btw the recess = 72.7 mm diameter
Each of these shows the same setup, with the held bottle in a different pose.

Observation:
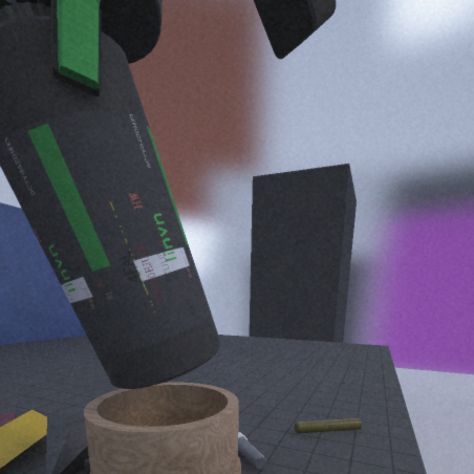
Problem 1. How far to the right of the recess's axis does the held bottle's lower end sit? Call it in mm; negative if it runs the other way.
2.6
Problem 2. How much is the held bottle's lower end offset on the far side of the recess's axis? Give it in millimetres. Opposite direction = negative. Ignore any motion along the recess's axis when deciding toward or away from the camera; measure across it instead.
5.2
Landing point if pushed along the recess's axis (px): [170, 398]

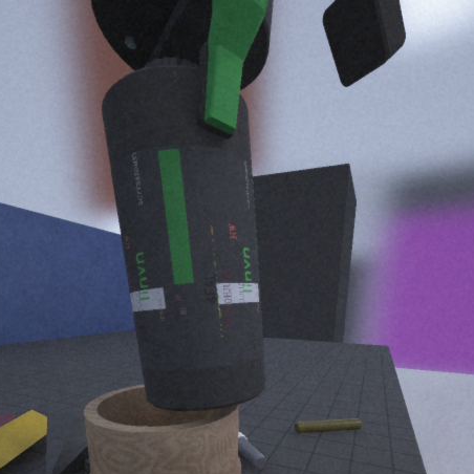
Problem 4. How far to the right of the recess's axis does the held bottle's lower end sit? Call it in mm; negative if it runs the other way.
23.7
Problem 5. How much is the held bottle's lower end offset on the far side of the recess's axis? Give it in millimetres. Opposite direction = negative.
-10.4
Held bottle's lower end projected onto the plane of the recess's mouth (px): [208, 405]

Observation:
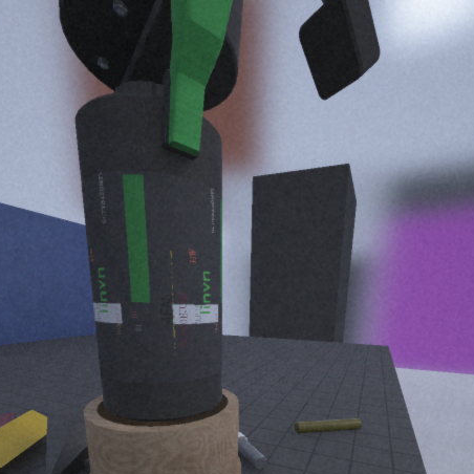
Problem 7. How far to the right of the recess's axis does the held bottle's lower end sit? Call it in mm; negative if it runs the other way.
0.0
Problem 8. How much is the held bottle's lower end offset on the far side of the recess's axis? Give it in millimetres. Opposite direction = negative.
0.0
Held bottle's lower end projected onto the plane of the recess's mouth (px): [165, 401]
